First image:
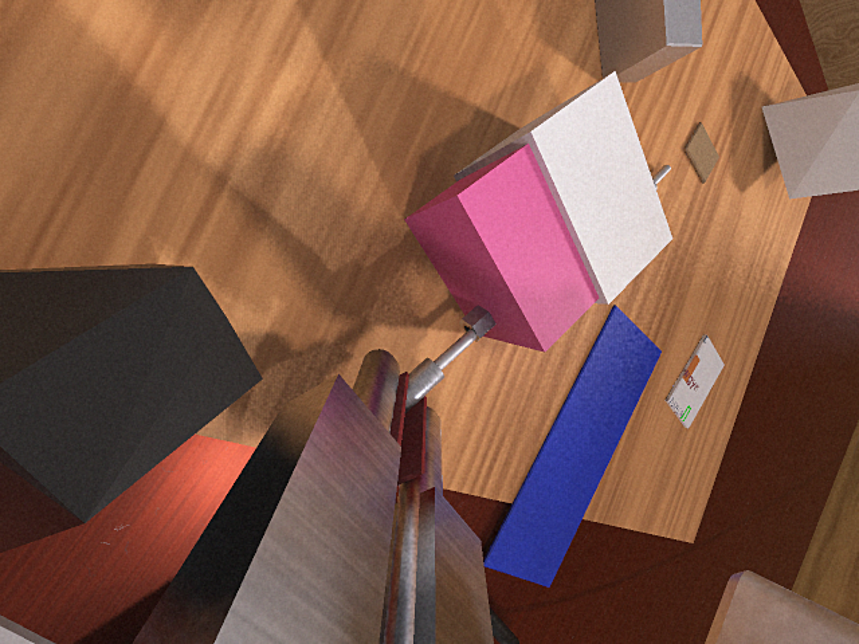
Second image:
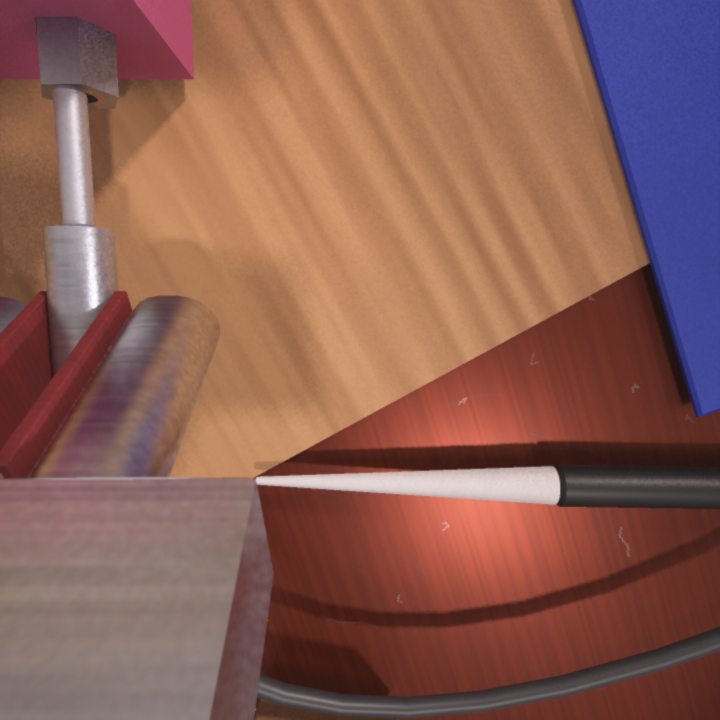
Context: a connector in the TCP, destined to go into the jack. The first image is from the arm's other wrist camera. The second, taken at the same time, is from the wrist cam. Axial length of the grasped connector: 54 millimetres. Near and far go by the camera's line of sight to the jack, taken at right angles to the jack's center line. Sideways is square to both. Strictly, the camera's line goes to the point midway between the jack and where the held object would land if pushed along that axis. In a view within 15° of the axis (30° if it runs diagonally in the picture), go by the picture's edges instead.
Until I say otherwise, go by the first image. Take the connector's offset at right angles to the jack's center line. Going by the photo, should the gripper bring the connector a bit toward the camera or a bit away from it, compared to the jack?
A bit away from the camera, 3 mm.
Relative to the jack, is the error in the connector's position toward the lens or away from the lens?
Toward the lens
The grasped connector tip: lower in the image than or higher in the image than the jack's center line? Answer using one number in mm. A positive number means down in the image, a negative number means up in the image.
2
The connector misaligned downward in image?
Yes
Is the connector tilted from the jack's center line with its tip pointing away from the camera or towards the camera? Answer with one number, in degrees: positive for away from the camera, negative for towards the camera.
0
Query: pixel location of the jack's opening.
(469, 330)
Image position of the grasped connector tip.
(474, 332)
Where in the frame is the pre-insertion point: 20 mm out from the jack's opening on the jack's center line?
(426, 368)
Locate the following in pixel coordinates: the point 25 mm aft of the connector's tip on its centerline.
(419, 382)
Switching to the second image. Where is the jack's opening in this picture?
(80, 97)
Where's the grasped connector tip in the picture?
(69, 89)
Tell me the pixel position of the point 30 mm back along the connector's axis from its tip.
(85, 318)
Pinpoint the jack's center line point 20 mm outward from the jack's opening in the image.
(90, 245)
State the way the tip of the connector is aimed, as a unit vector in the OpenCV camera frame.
[0.00, -0.99, -0.13]
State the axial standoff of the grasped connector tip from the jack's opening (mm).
0 mm
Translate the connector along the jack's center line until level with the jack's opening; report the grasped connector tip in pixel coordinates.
(69, 87)
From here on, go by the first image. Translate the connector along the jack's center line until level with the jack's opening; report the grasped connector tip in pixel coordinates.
(474, 332)
